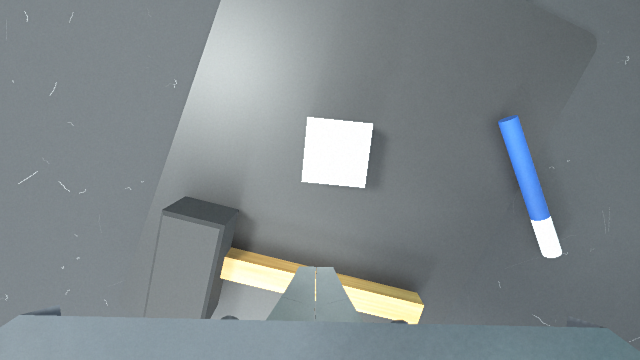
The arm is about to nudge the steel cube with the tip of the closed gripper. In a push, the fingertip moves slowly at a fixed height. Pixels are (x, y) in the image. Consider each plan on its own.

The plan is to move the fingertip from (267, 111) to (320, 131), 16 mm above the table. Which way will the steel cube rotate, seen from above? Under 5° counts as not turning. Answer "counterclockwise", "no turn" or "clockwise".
clockwise

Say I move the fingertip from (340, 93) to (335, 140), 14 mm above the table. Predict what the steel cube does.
It slides along with almost no turn.

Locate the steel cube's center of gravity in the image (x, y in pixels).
(335, 150)

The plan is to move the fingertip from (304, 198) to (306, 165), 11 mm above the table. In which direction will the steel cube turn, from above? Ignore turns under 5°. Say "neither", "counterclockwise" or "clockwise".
clockwise

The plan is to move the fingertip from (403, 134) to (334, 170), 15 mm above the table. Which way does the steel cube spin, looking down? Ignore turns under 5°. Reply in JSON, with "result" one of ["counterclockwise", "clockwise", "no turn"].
{"result": "clockwise"}

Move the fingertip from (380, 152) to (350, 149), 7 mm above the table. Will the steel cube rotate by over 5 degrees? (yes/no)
no

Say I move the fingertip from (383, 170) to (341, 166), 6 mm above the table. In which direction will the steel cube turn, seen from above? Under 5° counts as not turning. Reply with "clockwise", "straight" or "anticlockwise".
clockwise
